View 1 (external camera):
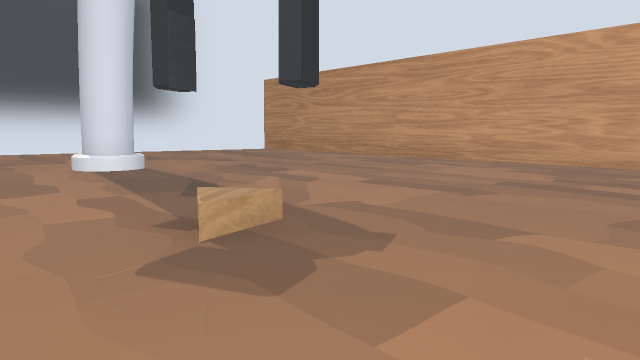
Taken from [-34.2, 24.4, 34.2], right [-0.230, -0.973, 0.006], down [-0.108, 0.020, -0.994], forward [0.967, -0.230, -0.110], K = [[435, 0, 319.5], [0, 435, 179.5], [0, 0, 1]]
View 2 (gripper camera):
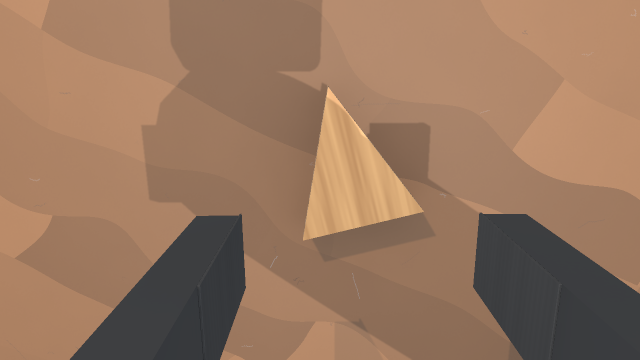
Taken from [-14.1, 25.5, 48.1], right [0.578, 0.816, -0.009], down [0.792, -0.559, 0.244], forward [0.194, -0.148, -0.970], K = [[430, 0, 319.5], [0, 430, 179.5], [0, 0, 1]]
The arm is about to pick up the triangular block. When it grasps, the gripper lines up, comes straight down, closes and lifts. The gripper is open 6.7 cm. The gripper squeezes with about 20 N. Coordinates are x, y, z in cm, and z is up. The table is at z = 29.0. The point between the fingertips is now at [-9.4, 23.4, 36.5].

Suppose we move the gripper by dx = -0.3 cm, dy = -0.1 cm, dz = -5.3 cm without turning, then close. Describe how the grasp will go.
A finger catches its edge, and pushes it aside.

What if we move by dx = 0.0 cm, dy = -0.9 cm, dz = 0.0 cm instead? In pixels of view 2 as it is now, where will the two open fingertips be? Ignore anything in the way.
[220, 267] and [449, 266]

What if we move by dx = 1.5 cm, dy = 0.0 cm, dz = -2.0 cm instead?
[280, 260] and [477, 259]
